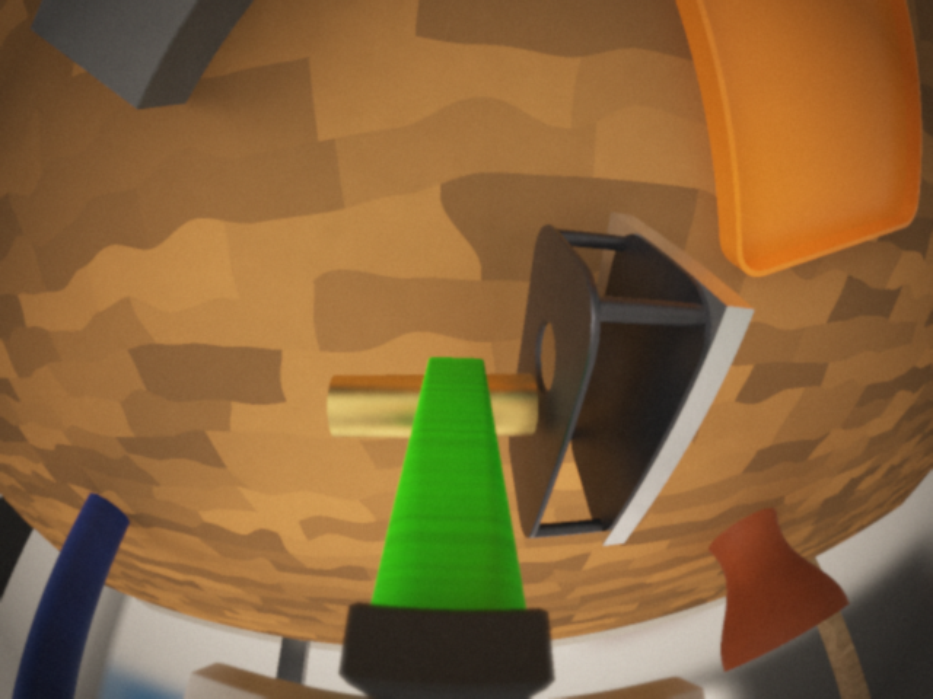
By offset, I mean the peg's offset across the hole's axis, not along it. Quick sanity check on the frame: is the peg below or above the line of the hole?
Below
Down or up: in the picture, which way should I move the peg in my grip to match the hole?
up
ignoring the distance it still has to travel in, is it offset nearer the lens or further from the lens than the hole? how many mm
further from the lens, 5.2 mm
